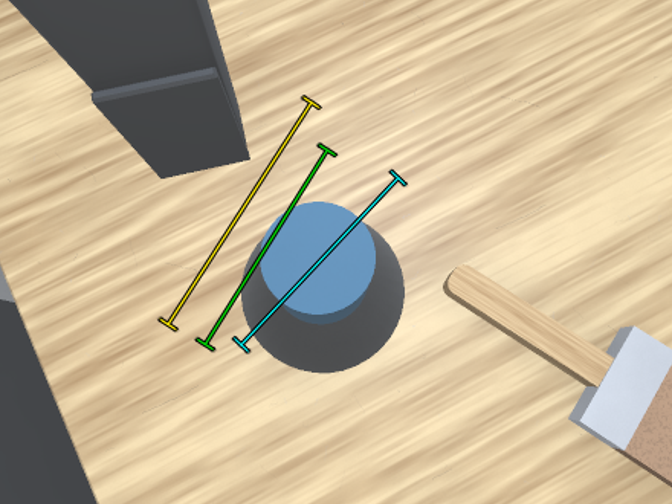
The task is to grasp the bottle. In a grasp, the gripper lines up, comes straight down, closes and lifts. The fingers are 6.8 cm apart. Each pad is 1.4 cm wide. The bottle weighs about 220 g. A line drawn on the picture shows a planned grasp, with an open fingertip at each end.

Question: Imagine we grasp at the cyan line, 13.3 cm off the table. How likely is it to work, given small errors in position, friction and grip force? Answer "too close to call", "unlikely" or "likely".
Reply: likely
